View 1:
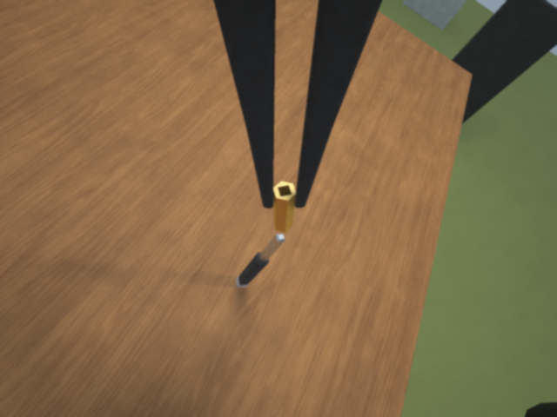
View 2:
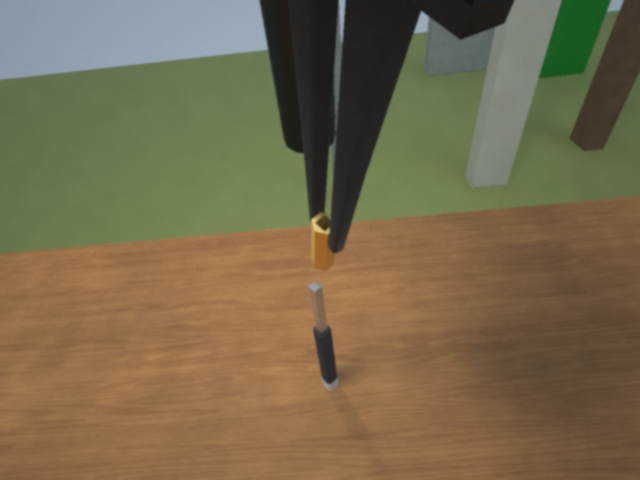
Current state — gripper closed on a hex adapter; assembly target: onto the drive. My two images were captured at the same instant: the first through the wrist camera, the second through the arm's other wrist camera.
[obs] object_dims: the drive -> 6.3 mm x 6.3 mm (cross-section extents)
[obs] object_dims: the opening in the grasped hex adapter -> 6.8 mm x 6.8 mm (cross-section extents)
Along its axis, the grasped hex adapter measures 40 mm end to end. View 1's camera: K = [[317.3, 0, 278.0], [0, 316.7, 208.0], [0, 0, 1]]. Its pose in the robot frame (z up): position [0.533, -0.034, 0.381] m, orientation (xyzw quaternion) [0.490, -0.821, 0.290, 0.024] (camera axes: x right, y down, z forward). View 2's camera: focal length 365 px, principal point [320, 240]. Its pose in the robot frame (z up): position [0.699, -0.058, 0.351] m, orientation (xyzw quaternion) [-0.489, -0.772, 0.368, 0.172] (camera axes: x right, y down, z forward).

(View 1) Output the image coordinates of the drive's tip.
[281, 236]
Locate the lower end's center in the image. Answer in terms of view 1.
[282, 224]
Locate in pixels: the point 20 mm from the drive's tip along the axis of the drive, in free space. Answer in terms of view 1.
[290, 225]
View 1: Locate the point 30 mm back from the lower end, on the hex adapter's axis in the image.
[284, 199]
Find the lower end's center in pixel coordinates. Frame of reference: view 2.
[322, 261]
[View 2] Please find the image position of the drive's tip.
[315, 285]
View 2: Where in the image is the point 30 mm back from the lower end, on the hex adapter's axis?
[324, 233]
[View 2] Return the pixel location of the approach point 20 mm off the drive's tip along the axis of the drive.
[311, 263]
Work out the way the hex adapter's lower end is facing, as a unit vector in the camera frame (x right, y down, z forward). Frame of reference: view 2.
[-0.02, 0.52, 0.86]
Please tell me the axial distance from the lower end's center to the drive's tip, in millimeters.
27.2 mm
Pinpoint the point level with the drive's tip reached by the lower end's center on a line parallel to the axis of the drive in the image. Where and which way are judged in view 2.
[326, 291]
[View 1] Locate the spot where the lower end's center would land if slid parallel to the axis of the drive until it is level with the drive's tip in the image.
[270, 239]
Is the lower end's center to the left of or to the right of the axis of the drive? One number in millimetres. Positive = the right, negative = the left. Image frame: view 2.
6.6
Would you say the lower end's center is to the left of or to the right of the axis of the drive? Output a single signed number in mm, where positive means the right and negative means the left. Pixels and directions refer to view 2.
6.6
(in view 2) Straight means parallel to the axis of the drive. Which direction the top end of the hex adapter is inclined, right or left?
It is inclined to the right.
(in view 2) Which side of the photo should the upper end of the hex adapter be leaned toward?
The left.
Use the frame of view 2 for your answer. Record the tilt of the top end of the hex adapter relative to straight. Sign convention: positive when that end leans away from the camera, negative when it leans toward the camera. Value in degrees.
-17.3°
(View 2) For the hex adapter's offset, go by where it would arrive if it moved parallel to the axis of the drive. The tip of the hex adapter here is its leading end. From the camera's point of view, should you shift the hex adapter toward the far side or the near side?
The far side
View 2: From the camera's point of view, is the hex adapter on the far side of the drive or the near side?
The near side
